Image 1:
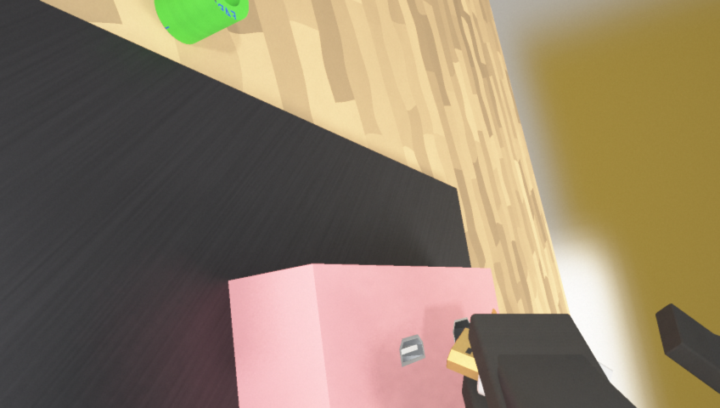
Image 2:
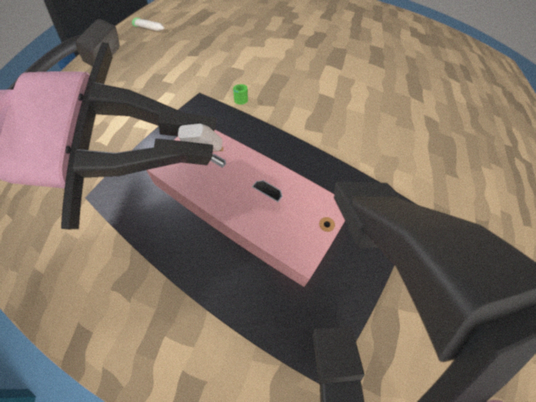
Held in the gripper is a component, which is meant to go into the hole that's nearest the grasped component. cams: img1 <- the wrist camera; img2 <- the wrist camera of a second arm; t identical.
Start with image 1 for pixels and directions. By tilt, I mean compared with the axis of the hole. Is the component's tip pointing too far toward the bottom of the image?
No
